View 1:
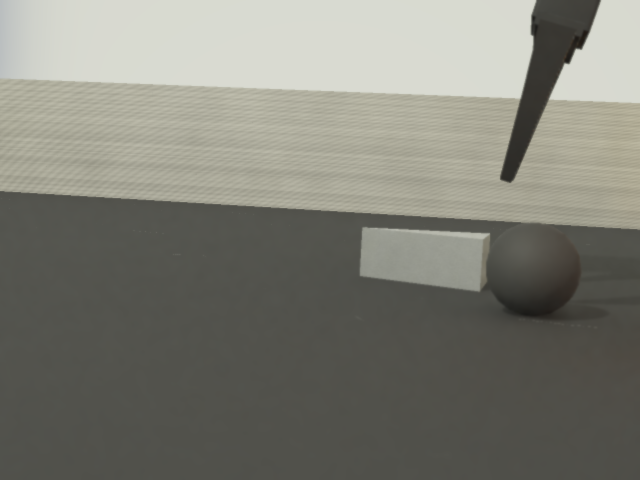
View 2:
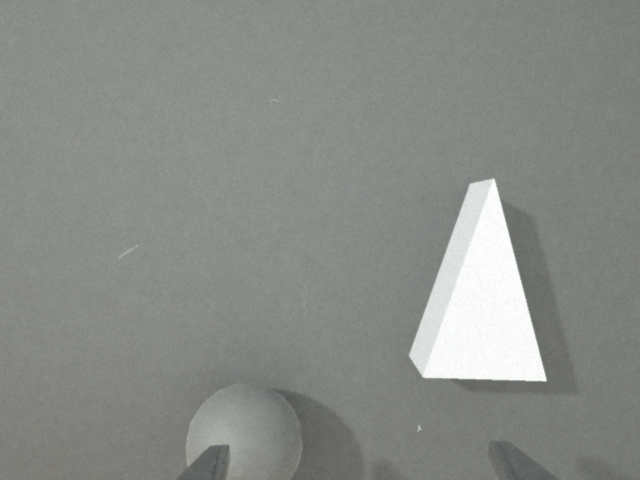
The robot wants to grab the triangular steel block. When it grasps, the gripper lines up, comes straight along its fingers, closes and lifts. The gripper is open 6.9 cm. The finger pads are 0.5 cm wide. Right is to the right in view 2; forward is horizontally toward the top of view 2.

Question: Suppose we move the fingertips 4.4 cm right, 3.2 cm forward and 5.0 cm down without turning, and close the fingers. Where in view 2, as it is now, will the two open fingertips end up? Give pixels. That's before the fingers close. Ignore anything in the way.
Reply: [374, 301] and [564, 298]

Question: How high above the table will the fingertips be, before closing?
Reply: 0.5 cm

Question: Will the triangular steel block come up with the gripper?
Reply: Yes

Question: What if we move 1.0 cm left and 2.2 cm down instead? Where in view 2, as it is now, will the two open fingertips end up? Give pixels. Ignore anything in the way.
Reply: [209, 419] and [431, 415]

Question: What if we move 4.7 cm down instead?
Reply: [252, 391] and [443, 388]

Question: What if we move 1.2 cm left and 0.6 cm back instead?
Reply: [184, 473] and [441, 469]

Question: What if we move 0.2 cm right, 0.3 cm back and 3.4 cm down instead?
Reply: [252, 414] and [459, 411]

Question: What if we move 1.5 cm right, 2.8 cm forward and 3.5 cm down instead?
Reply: [292, 320] and [499, 317]

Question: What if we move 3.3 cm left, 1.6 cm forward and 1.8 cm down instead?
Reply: [129, 370] and [358, 367]
